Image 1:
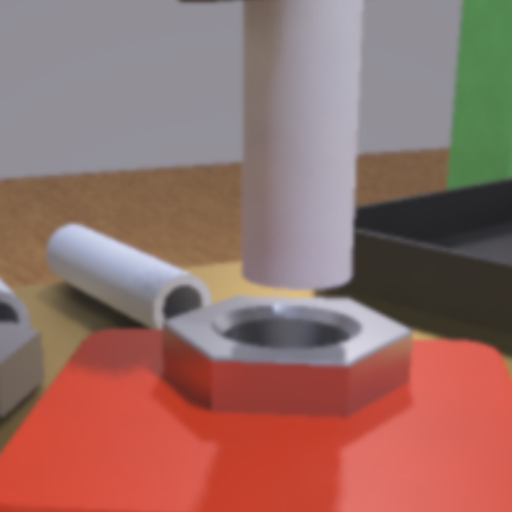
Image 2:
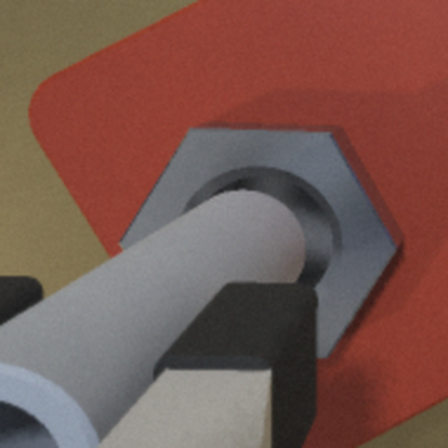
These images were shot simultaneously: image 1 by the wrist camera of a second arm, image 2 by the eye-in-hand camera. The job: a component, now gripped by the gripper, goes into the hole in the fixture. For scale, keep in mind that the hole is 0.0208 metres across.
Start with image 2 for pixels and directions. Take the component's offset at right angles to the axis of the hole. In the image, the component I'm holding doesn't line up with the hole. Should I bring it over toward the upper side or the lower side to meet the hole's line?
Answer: lower
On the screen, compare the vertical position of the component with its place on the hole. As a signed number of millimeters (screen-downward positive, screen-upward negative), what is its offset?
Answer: -1.5 mm
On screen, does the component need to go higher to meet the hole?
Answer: No
